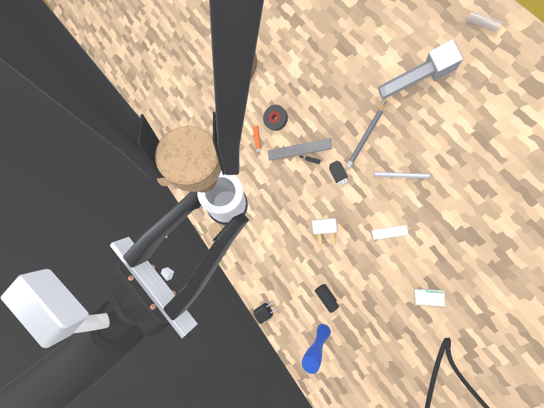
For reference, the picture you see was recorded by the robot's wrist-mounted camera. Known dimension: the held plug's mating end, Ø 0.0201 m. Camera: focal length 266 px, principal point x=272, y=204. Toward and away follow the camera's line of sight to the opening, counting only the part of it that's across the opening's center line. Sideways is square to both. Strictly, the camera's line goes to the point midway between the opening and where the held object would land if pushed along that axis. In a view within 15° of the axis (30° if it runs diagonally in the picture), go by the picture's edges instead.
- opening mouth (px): x=220, y=191
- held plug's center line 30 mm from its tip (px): x=190, y=159
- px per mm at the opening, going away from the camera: 1.4
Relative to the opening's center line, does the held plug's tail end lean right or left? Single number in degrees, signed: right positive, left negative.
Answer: 0
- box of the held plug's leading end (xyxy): [190, 167, 217, 192]
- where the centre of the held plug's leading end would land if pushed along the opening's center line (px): x=211, y=191
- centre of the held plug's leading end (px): x=203, y=179
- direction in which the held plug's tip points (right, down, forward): [-0.05, 0.22, 0.97]
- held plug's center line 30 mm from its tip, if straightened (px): x=190, y=159
